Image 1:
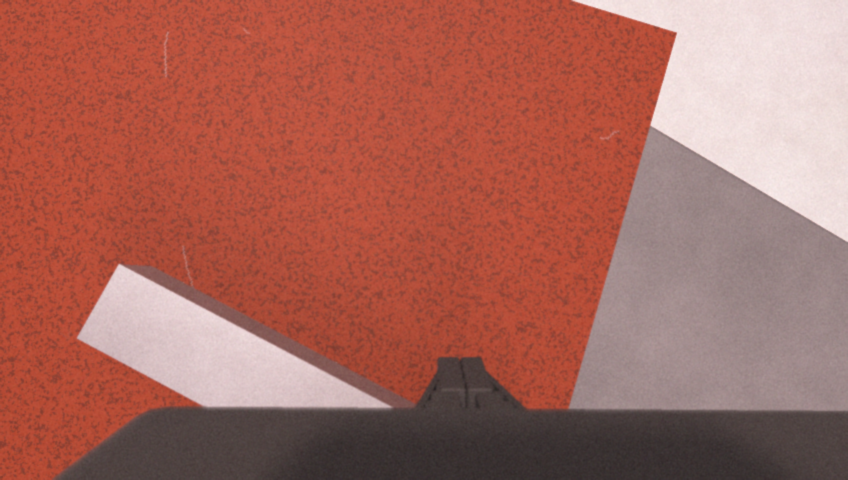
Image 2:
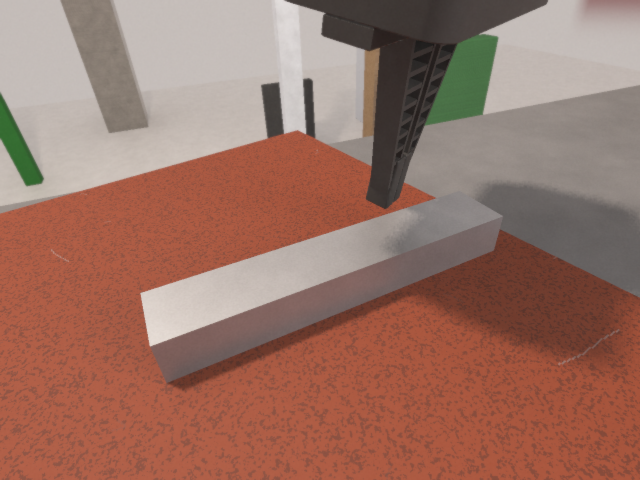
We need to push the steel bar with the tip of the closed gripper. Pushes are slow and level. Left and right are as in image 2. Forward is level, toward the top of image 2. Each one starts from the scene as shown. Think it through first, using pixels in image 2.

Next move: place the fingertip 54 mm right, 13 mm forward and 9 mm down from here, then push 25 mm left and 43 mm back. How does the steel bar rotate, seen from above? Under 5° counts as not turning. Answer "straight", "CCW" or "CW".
Center of mass: (340, 268)
Path: (476, 198) to (452, 247)
Looking along the push, its line passes 36 mm left of the center of mass.
Pushing on the left turns it clockwise.
Answer: CW

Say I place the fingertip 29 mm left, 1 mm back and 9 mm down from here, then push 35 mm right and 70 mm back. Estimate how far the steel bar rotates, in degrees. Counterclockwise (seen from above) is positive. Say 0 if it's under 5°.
Center of mass: (340, 268)
Path: (326, 215) to (421, 311)
Looking along the push, its line passes 16 mm left of the center of mass.
Pushing on the left turns it clockwise.
Answer: -41

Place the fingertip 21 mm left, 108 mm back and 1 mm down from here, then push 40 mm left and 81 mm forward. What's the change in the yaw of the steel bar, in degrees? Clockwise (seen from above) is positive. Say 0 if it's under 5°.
Center of mass: (340, 268)
Path: (356, 389) to (255, 234)
Looking along the push, its line passes 25 mm left of the center of mass.
Pushing on the left turns it clockwise.
Answer: 40
